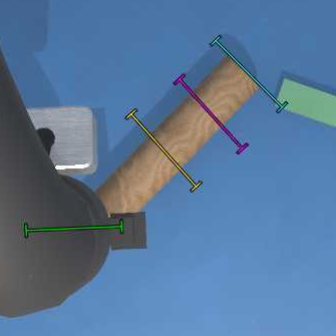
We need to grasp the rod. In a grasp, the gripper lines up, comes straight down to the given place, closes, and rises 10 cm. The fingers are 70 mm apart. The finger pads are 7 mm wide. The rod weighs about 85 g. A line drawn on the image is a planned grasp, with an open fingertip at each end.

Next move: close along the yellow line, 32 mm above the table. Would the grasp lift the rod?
No.
